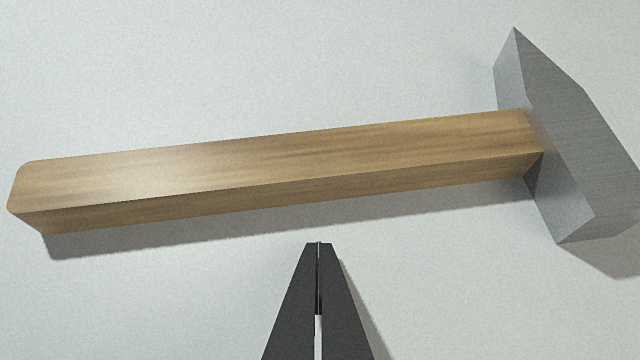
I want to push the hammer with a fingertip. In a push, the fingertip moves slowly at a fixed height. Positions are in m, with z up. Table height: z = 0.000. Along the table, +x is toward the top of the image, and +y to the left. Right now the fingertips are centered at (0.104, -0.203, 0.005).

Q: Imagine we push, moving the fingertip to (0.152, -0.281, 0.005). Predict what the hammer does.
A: It slides, and turns clockwise by about 15° (seen from above).
